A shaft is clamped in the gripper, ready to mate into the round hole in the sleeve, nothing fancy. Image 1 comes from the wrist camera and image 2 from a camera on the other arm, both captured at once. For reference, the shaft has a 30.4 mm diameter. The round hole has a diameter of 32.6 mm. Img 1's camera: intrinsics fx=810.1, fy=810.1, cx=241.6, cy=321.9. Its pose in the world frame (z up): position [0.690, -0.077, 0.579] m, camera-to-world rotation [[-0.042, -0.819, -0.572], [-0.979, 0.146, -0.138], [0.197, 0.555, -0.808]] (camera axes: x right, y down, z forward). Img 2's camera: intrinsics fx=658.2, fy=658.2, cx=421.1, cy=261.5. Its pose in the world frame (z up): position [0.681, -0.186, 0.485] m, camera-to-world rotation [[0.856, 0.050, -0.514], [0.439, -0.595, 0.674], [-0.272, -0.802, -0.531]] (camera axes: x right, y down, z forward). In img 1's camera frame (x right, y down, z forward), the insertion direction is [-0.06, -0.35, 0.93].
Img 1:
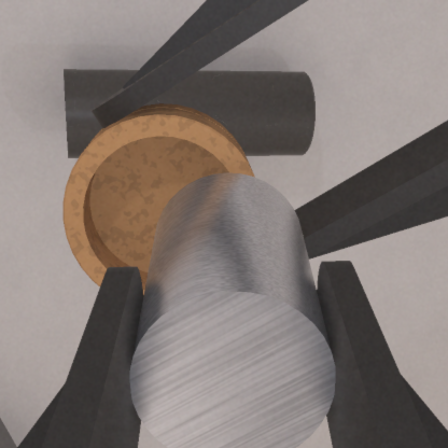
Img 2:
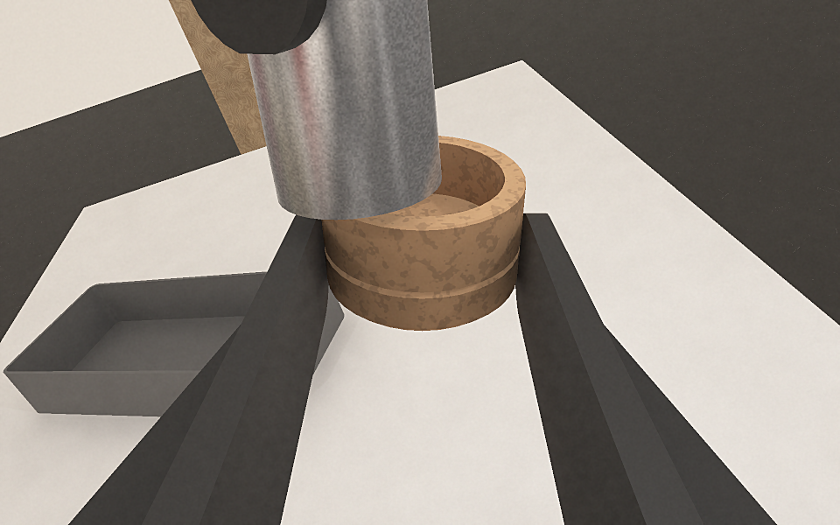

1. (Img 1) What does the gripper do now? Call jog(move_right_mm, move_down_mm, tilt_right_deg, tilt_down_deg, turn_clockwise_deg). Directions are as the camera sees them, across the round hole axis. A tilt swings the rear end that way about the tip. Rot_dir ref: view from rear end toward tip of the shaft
jog(-13.2, -5.4, 2, -8, 0)
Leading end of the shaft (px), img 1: (228, 244)
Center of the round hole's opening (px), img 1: (163, 217)
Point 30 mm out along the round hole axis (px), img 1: (158, 257)
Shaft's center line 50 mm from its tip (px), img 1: (232, 372)
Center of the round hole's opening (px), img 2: (422, 175)
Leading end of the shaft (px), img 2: (360, 185)
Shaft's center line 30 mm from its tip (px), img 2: (335, 14)
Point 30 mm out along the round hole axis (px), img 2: (422, 17)
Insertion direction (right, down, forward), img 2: [0.00, 0.83, 0.56]
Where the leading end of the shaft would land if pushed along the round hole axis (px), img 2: (360, 195)
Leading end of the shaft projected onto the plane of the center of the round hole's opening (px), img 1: (228, 241)
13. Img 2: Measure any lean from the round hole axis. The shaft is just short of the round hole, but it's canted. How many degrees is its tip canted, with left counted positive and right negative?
-5°
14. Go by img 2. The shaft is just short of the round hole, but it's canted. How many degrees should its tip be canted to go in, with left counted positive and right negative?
+5°
